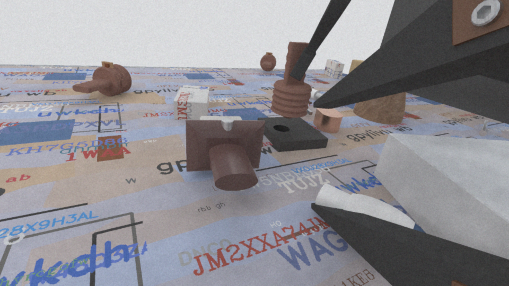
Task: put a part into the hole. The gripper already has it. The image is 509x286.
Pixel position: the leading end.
(287, 116)
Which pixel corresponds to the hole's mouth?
(281, 128)
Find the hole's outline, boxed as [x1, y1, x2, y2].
[273, 124, 289, 131]
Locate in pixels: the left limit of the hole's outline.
(273, 126)
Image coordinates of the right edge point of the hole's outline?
(289, 129)
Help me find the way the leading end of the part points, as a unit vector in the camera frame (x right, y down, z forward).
[-0.09, 0.87, 0.48]
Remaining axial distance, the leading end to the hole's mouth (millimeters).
12.3 mm
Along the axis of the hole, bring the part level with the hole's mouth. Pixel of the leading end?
(285, 129)
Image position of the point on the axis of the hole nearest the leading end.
(283, 115)
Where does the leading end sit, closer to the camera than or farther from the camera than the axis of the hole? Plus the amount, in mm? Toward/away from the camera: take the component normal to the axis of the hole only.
Can't tell exactly from this view: somewhere between 8.0 mm closer and 3.0 mm farther. I'd look again from closer, or from another side.
